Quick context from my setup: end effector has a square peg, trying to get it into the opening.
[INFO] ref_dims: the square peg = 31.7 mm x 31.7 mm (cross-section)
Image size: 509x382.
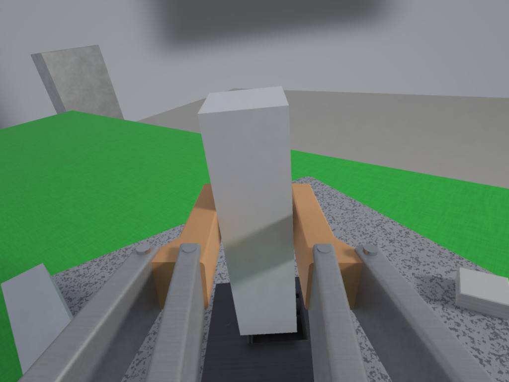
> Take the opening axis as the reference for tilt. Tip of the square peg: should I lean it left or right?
Right.
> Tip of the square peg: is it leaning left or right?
Left.
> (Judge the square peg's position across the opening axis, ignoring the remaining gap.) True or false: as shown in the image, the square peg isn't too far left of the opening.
False
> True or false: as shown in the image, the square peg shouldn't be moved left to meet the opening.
True
